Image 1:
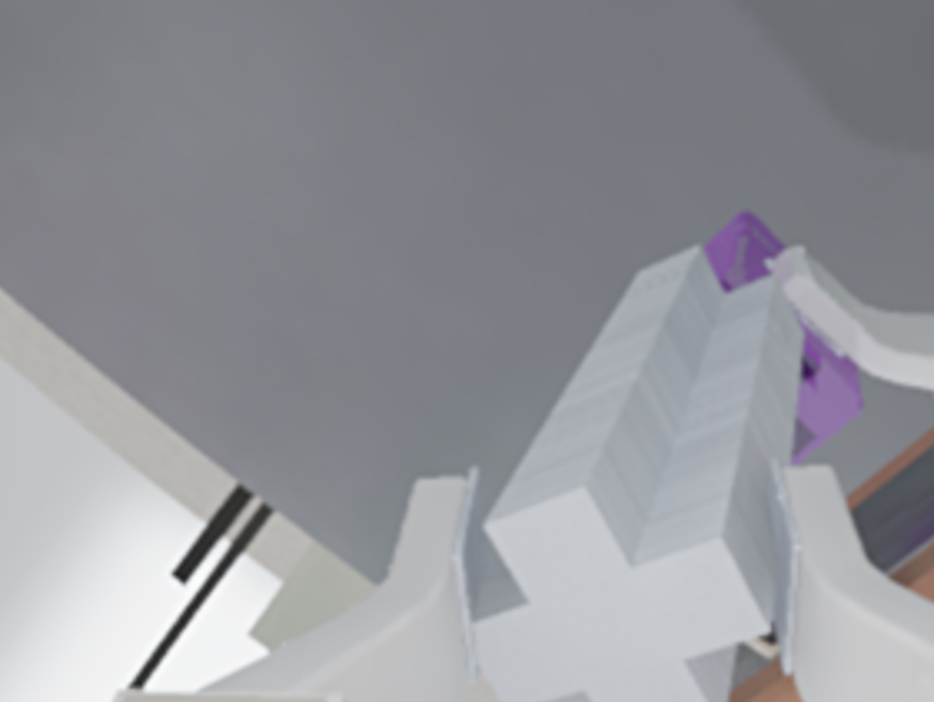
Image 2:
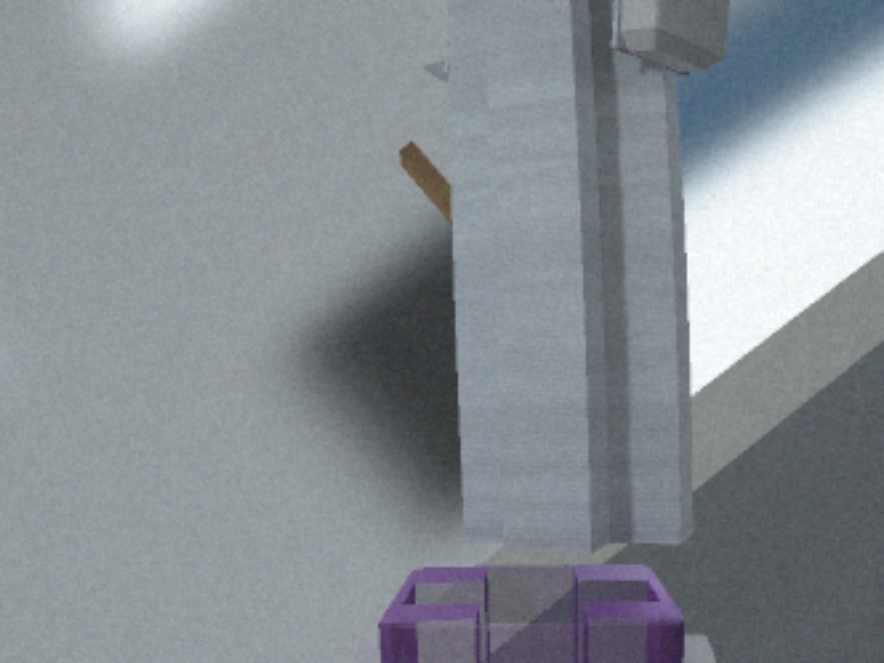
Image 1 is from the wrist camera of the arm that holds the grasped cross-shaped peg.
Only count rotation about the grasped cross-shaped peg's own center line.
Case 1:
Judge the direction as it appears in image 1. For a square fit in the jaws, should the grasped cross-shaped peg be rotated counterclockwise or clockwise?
Clockwise

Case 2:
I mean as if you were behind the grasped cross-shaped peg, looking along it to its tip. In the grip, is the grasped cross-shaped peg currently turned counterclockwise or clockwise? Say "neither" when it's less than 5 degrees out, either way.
Counterclockwise

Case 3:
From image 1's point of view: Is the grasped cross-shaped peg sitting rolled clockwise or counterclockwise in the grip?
Counterclockwise

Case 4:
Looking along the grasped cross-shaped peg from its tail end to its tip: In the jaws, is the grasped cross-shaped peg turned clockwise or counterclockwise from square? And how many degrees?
Counterclockwise, 25.7 degrees

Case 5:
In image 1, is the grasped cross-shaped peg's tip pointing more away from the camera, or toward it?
Away
